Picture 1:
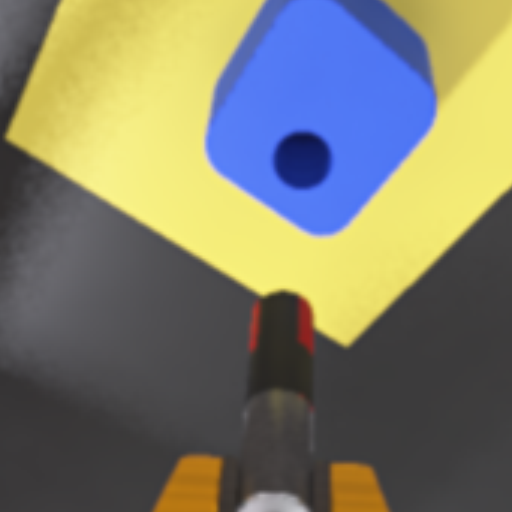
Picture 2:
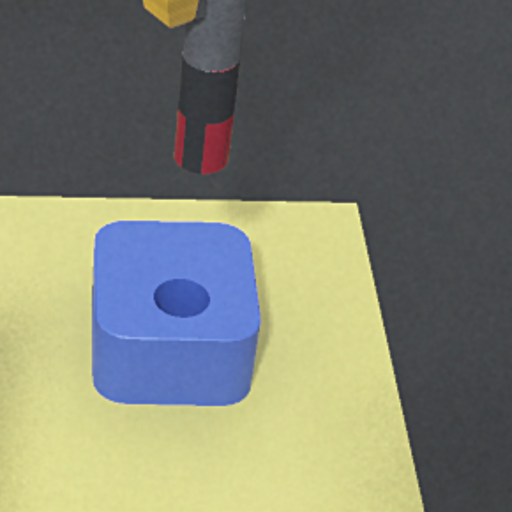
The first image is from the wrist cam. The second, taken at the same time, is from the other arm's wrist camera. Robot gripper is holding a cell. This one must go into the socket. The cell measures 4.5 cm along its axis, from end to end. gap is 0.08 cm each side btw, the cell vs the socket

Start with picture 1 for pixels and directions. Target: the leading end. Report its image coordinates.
[283, 313]
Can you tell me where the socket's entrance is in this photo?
[302, 161]
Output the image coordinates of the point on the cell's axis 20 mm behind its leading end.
[279, 396]
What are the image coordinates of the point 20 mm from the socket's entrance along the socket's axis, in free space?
[300, 218]
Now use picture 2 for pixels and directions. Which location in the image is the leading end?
[201, 158]
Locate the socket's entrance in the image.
[181, 297]
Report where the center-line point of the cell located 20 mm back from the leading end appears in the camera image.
[209, 73]
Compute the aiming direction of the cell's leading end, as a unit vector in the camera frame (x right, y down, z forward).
[0.00, 0.76, 0.65]
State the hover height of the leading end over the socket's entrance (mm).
42 mm
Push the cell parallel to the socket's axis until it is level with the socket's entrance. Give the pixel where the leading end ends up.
[185, 313]
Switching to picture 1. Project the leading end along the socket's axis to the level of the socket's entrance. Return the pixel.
[290, 181]
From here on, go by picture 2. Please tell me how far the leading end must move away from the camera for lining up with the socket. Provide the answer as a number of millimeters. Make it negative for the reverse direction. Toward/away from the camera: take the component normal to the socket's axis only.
5
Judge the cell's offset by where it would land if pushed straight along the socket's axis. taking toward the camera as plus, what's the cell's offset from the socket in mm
+5 mm
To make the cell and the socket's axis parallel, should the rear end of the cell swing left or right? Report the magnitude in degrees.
0°
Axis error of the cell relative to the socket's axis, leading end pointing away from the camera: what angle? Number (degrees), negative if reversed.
0
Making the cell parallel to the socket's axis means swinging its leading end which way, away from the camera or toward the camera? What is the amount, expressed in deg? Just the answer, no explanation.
0°
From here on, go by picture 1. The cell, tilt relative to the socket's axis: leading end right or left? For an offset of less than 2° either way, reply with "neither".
neither
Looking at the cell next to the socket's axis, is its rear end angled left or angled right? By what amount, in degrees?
0°
